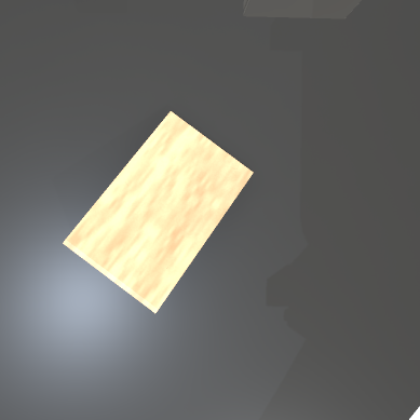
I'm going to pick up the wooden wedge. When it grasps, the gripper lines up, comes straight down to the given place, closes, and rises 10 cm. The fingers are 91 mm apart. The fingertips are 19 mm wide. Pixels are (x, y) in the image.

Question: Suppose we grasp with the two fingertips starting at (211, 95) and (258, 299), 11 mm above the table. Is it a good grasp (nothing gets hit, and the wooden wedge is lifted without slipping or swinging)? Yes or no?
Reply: No
